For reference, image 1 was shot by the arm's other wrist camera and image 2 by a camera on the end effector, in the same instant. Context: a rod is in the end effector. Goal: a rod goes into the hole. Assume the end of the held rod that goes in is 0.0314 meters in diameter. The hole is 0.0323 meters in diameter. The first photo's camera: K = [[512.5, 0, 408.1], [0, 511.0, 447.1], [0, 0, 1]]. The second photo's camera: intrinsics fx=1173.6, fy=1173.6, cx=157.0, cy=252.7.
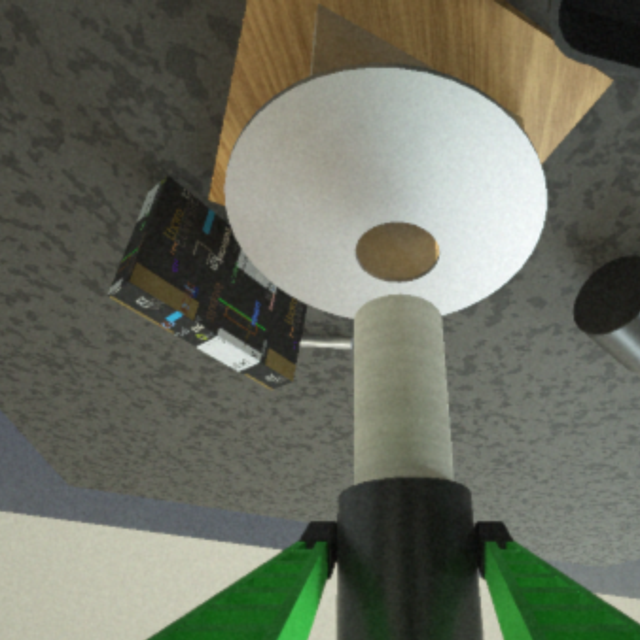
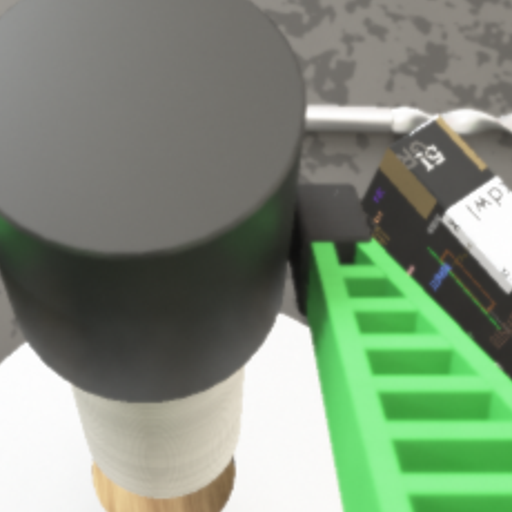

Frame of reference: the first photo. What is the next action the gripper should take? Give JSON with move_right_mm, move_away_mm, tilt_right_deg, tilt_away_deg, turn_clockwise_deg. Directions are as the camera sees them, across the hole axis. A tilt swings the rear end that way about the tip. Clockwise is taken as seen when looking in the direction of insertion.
{"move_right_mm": -0.1, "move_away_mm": 0.2, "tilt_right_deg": -2, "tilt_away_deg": 0, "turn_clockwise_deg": 0}
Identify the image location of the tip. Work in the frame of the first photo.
(398, 322)
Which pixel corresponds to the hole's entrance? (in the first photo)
(397, 254)
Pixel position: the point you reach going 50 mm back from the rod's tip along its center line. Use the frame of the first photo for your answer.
(402, 451)
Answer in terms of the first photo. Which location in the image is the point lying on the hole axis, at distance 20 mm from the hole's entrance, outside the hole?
(397, 297)
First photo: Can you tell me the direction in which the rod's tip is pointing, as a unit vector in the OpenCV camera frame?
[-0.04, -0.93, 0.37]
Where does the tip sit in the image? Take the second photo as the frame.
(162, 421)
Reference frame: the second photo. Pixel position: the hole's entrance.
(163, 467)
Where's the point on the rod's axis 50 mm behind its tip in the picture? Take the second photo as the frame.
(151, 316)
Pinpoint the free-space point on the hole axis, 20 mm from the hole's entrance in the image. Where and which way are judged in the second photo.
(163, 438)
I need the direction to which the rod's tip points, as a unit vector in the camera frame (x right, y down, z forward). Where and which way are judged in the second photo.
[0.04, 0.47, 0.88]
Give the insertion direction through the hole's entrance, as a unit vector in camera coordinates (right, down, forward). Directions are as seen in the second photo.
[0.01, 0.47, 0.88]
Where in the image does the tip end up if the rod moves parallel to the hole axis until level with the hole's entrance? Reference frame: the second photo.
(163, 468)
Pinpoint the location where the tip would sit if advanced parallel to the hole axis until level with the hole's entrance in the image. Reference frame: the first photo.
(397, 254)
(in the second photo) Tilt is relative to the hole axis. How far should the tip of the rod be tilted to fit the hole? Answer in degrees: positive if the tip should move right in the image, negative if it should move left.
-2°
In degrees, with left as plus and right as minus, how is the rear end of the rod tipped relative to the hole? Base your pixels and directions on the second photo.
+2°
